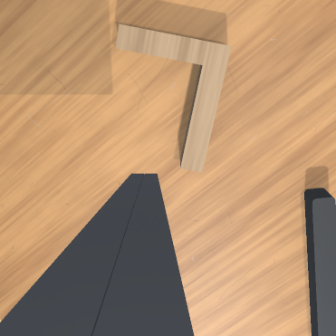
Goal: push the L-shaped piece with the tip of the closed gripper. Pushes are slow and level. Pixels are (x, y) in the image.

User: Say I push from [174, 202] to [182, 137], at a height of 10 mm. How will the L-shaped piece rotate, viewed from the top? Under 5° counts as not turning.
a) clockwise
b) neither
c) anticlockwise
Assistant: b
